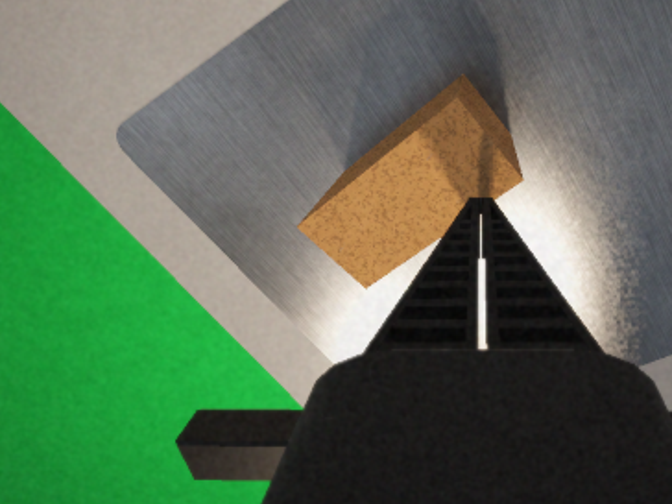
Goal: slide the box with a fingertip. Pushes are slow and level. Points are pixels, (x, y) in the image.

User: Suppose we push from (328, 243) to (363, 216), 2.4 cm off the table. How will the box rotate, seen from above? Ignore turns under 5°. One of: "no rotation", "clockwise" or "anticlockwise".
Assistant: no rotation

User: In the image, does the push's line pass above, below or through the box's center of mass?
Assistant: Through it

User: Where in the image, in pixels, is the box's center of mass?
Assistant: (417, 175)
